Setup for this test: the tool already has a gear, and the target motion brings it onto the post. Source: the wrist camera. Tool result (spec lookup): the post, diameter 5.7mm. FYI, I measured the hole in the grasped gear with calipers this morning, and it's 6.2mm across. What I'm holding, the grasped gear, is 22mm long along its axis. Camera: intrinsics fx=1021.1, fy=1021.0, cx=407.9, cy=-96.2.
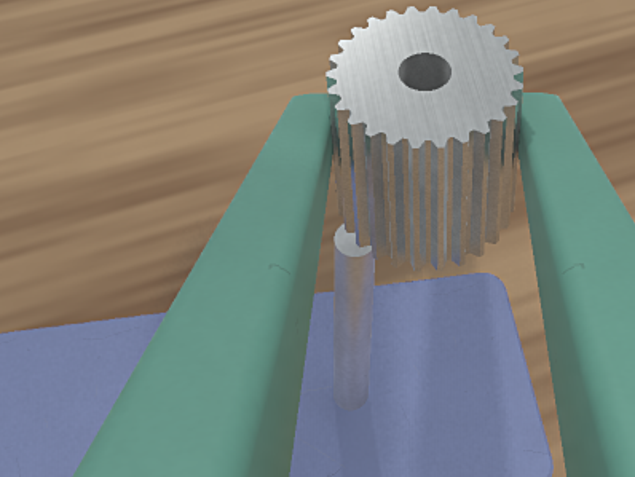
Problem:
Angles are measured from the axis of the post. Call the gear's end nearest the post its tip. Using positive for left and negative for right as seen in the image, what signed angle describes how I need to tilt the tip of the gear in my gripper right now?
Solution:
4°

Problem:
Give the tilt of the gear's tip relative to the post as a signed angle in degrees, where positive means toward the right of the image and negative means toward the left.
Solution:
+4°

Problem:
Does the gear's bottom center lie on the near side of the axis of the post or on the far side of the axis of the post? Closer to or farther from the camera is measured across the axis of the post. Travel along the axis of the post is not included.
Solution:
near side

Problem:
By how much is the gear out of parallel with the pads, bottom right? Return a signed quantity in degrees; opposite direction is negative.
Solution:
0
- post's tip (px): [355, 238]
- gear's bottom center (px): [425, 193]
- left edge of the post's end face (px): [334, 237]
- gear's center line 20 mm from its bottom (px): [425, 83]
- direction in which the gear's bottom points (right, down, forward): [0.01, 0.81, 0.59]
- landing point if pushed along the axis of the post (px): [420, 249]
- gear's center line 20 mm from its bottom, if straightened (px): [435, 87]
